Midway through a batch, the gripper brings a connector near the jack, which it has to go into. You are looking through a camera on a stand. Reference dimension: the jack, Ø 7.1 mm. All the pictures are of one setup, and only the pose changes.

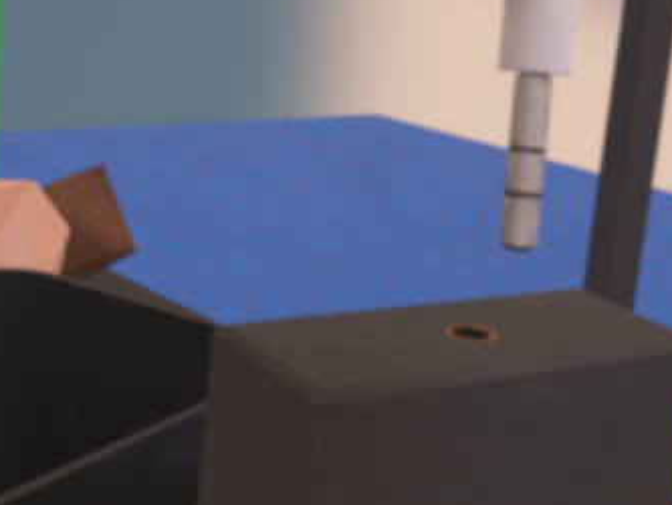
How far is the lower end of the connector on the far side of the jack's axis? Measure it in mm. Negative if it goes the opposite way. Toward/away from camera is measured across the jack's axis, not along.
1.3
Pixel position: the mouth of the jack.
(470, 333)
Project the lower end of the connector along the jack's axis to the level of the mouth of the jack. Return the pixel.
(506, 336)
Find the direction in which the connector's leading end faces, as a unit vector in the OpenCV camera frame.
[-0.08, 1.00, 0.05]

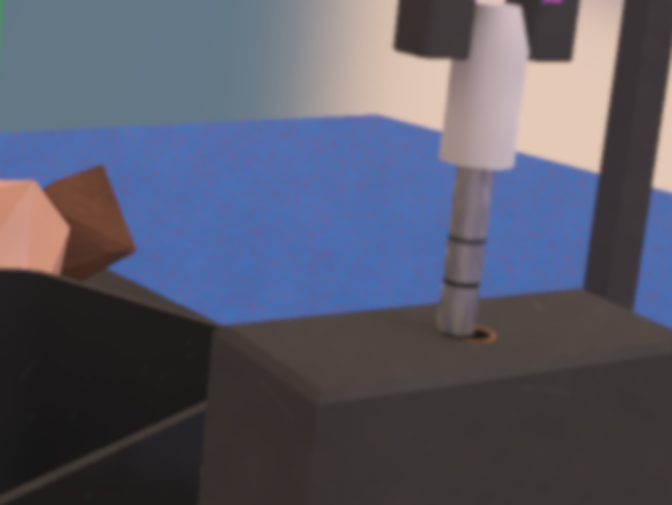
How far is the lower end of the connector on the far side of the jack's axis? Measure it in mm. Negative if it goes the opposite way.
-2.0
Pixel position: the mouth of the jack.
(470, 333)
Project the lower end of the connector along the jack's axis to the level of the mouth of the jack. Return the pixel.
(455, 335)
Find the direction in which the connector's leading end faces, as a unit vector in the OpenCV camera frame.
[-0.10, 0.98, 0.19]

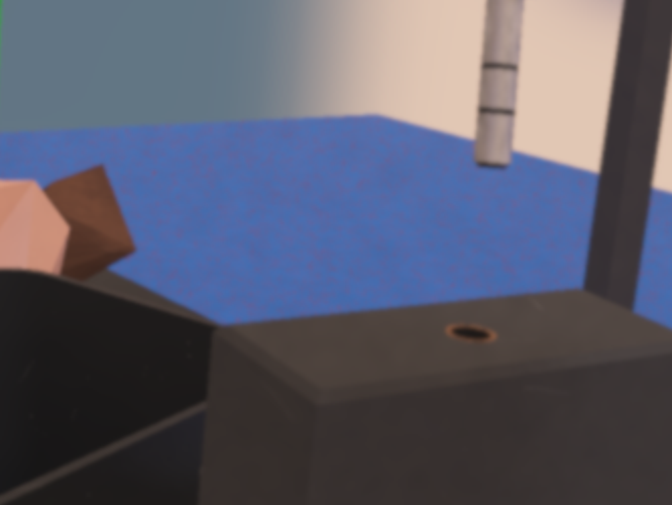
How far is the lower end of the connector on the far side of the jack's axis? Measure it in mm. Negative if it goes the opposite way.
2.5
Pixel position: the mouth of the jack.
(470, 333)
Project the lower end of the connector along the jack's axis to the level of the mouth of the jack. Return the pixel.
(471, 329)
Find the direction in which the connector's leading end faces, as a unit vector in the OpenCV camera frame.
[-0.08, 1.00, -0.01]

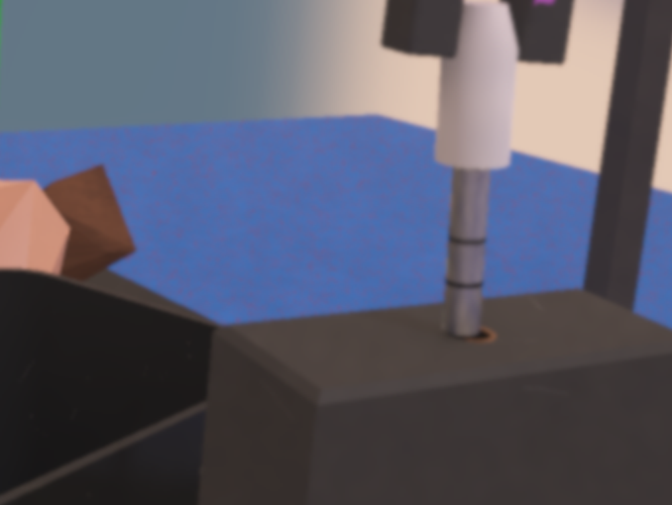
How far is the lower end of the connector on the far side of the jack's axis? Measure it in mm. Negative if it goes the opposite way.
-2.2
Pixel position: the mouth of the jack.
(470, 333)
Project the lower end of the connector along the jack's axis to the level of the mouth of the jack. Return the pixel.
(460, 336)
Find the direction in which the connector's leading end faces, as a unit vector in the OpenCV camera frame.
[-0.04, 0.98, 0.21]

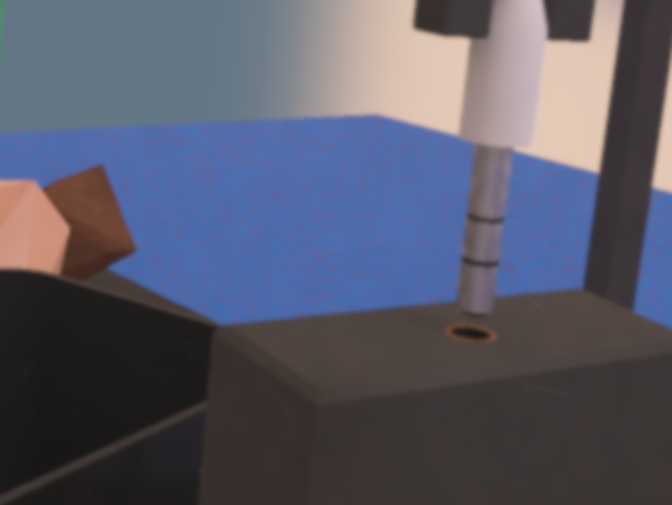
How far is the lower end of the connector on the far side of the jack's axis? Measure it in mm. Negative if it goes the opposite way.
0.0
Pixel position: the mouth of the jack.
(470, 333)
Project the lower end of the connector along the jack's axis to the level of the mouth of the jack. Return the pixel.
(470, 333)
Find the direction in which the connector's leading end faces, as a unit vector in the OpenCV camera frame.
[-0.10, 0.98, 0.19]

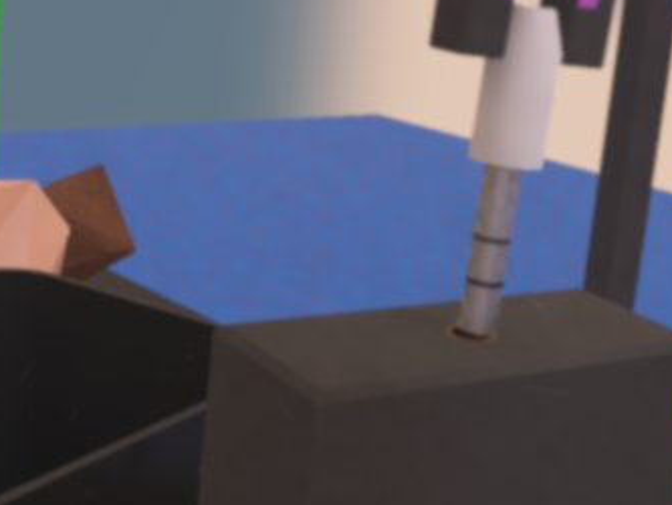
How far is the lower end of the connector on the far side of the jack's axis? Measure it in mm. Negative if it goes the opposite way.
-0.9
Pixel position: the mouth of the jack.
(470, 333)
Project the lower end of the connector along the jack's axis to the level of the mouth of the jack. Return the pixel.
(475, 335)
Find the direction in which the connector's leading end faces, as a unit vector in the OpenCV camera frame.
[-0.15, 0.98, 0.16]

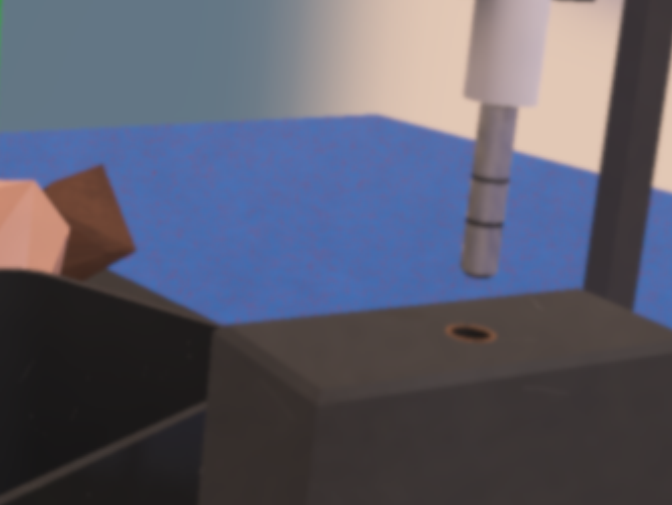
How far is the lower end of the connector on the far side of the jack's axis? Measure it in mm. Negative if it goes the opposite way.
0.0
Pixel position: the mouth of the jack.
(470, 333)
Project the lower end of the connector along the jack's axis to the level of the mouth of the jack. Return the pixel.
(470, 333)
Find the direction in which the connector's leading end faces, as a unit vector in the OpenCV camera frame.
[-0.10, 0.98, 0.19]

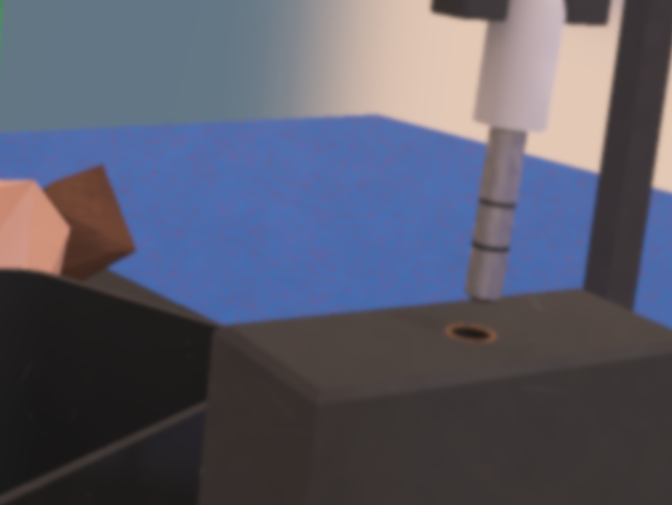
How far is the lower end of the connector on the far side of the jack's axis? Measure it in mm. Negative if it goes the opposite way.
-1.5
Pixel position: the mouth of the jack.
(470, 333)
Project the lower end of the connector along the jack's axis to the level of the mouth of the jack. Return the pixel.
(477, 337)
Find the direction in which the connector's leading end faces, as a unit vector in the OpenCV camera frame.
[-0.13, 0.98, 0.17]
